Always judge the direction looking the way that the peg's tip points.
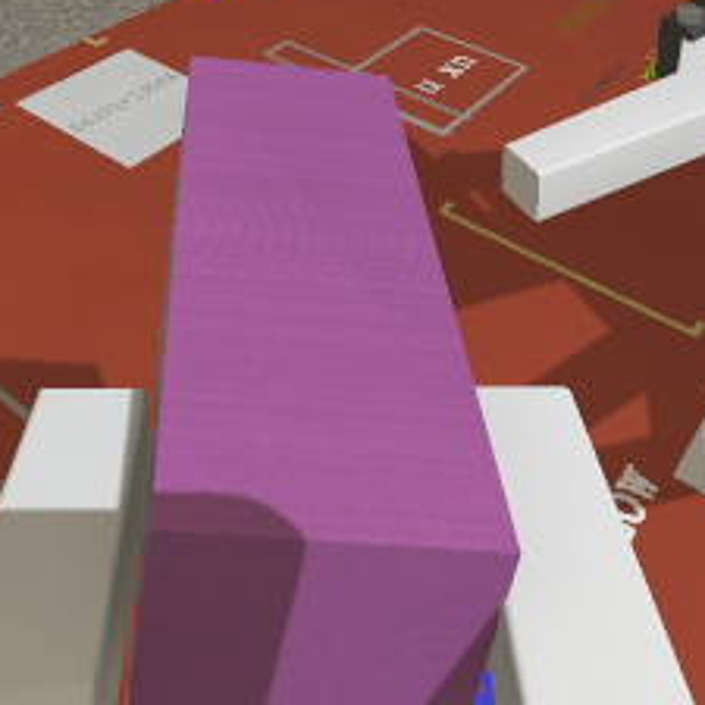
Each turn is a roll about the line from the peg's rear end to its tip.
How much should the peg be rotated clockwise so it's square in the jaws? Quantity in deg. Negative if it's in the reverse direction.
-9

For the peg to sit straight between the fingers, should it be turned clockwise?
No
